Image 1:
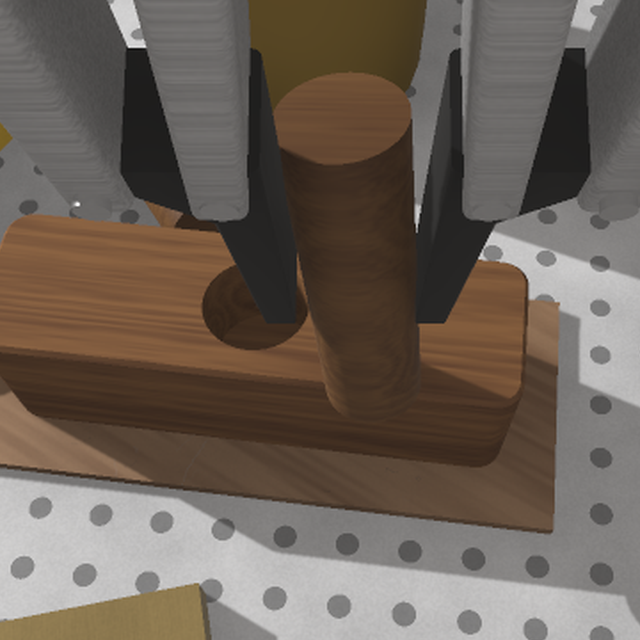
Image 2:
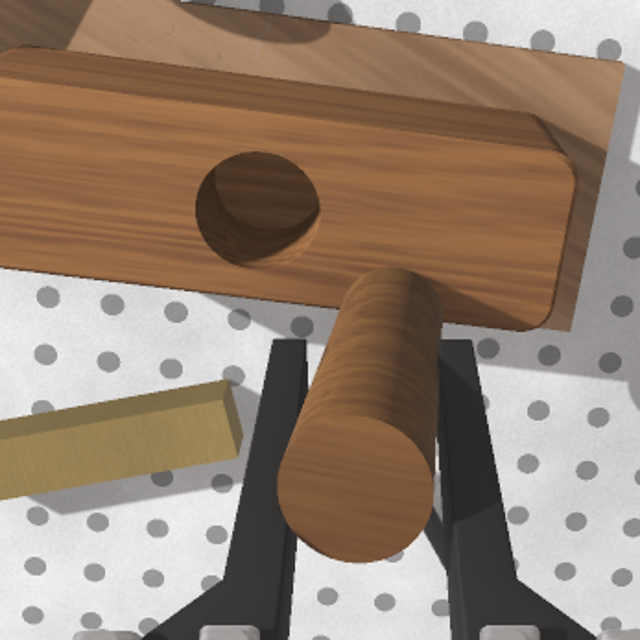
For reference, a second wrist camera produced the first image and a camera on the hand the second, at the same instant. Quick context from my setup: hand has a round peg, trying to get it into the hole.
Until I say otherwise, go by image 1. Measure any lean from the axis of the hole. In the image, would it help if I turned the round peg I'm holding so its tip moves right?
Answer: No
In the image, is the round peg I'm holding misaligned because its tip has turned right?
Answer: Yes
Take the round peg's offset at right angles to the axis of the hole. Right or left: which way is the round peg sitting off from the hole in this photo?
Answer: right
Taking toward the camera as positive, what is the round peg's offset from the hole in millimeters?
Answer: 24.3 mm
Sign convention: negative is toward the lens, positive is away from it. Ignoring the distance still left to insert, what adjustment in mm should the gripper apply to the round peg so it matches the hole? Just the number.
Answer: 24.3
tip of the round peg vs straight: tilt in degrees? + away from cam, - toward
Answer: -7°
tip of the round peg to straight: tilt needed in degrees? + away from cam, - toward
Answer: +7°
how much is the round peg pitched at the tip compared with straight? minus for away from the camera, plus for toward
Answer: +7°
